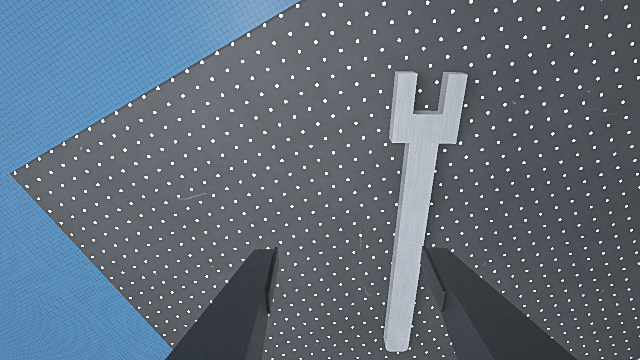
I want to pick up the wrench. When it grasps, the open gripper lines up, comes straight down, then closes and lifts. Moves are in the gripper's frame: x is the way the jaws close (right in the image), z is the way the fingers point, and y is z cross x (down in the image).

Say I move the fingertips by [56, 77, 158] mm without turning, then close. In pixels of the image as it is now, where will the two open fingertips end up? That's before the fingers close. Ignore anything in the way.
[368, 222] and [429, 221]

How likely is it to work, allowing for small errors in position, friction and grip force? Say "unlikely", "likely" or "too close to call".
likely
